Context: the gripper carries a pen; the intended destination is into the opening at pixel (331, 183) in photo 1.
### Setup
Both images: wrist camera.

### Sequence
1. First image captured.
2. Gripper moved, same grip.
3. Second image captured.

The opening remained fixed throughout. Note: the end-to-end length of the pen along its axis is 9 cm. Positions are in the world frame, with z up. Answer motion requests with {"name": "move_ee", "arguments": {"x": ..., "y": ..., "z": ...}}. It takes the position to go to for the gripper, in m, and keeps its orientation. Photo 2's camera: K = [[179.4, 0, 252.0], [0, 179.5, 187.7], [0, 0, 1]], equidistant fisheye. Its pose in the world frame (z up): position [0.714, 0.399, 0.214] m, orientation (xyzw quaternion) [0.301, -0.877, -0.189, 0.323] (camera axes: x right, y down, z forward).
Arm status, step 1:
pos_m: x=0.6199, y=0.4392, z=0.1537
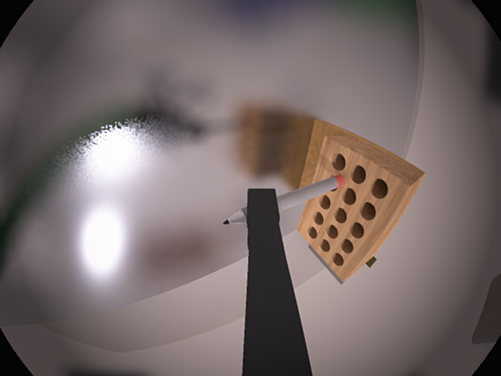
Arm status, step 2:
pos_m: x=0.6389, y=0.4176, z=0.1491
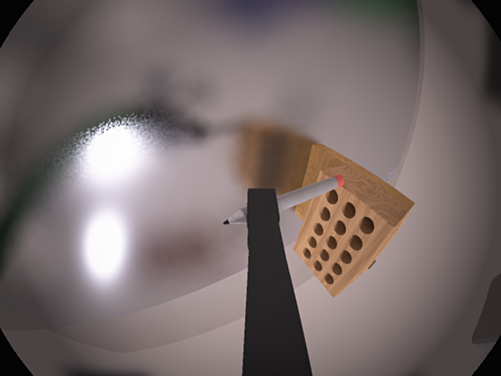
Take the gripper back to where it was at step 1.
{"name": "move_ee", "arguments": {"x": 0.6199, "y": 0.4392, "z": 0.1537}}

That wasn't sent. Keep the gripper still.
{"name": "move_ee", "arguments": {"x": 0.6389, "y": 0.4176, "z": 0.1491}}
